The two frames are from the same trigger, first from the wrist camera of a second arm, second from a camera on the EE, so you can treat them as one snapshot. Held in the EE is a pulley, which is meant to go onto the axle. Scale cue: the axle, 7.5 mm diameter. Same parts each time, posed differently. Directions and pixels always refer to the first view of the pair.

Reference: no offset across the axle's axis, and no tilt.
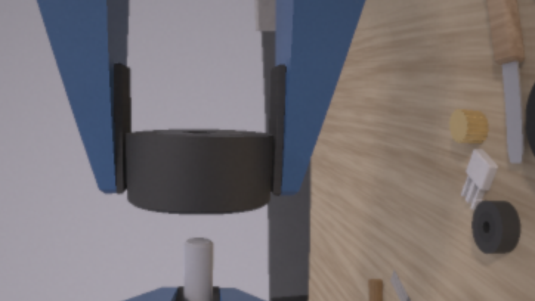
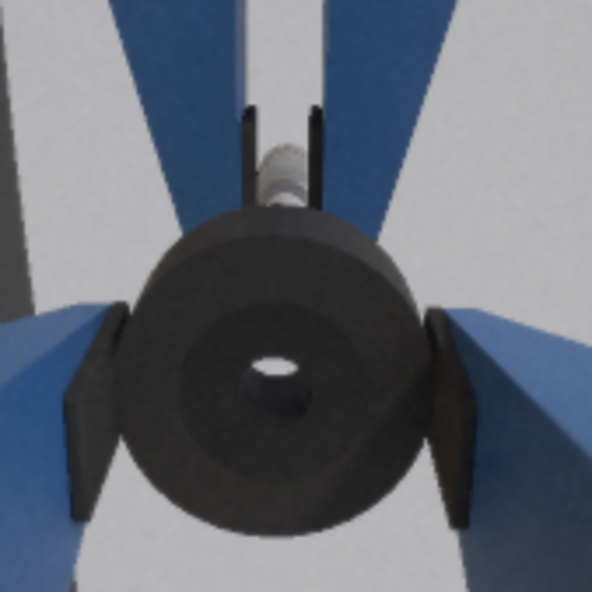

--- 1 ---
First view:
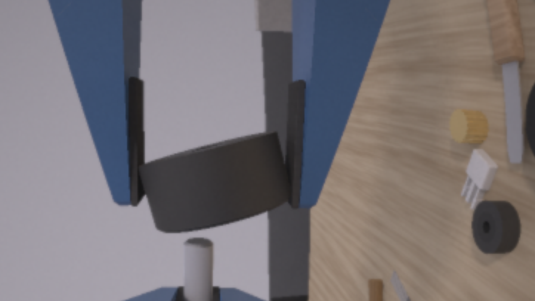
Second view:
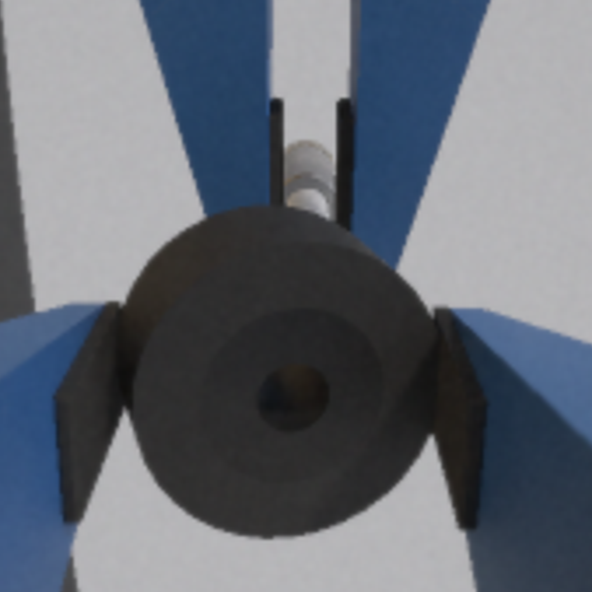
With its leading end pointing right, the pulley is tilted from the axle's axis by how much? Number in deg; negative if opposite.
15
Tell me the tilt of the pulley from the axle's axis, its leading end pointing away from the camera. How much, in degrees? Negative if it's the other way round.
-3
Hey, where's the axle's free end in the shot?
(198, 240)
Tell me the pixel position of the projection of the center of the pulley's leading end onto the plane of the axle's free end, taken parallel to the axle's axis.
(223, 239)

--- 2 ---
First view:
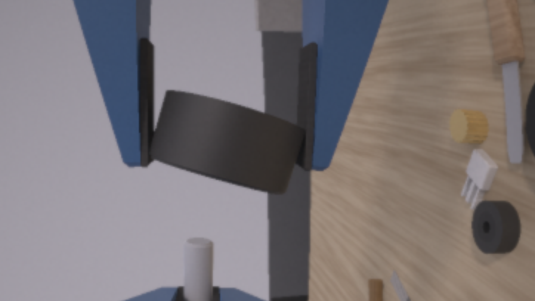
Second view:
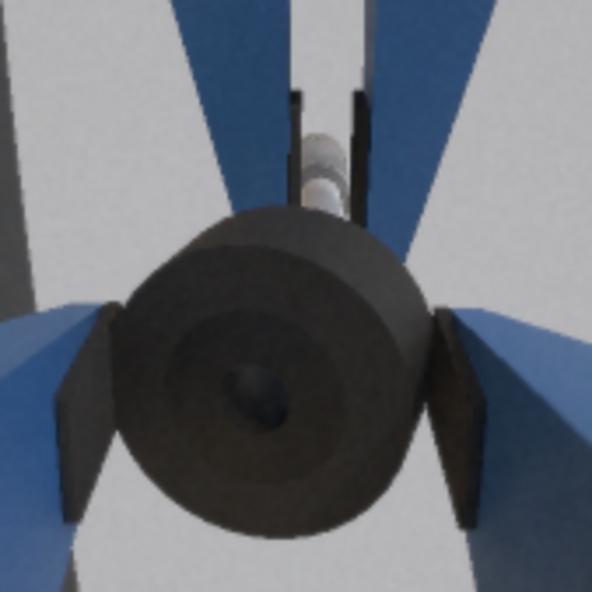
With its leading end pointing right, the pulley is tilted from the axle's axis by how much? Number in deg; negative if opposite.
-15
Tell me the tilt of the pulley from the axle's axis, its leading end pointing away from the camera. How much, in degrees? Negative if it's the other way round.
-4
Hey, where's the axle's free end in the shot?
(198, 240)
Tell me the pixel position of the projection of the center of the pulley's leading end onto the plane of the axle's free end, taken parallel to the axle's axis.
(215, 239)

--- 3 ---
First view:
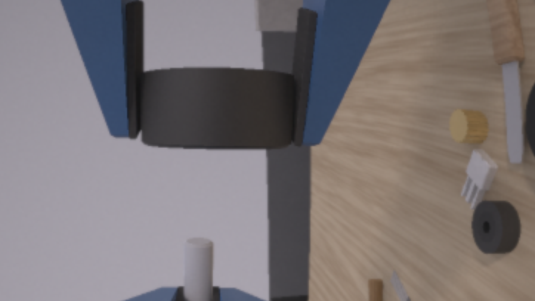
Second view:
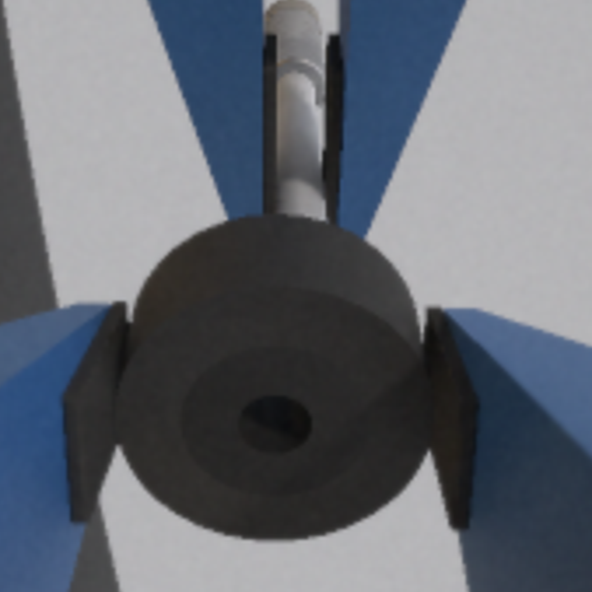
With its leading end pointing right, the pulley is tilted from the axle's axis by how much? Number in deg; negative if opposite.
0
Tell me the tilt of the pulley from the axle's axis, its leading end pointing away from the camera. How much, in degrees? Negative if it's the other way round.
0
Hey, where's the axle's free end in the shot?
(198, 240)
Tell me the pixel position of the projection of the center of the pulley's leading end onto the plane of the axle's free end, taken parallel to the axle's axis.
(214, 243)

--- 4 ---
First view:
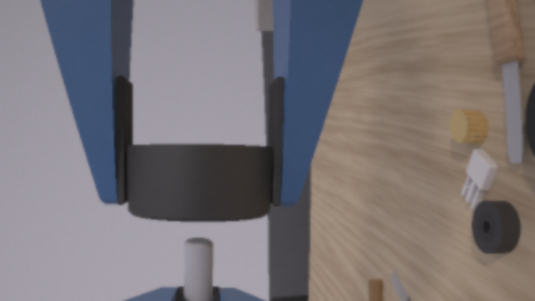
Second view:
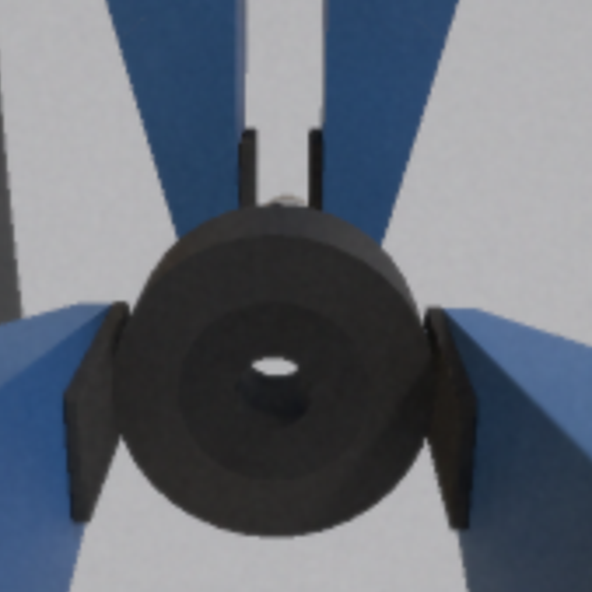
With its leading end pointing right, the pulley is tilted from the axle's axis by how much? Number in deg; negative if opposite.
0
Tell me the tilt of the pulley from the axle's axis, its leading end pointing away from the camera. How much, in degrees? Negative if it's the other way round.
-5
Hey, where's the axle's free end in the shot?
(198, 240)
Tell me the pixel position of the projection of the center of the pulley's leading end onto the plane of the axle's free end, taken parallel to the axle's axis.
(198, 240)

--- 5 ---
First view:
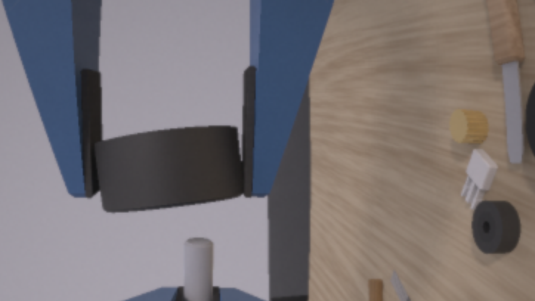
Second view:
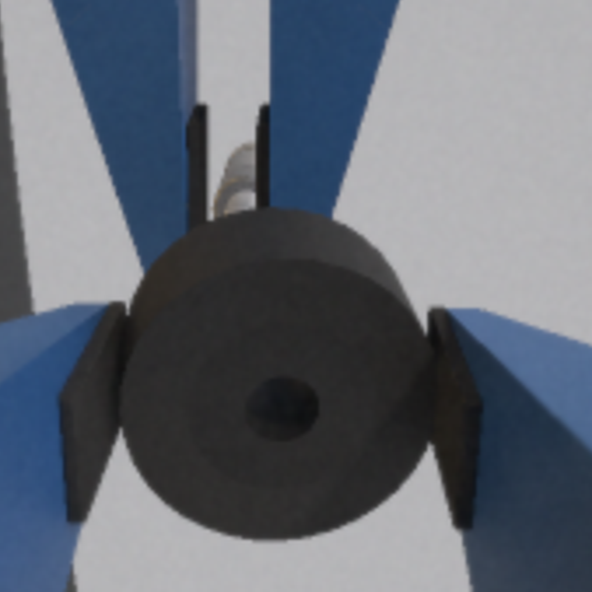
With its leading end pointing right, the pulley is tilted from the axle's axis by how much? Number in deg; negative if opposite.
6
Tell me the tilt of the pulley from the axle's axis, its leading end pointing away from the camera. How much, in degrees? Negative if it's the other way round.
-7
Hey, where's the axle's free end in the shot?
(198, 240)
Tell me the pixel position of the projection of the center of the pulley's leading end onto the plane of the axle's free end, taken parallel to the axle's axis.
(173, 240)
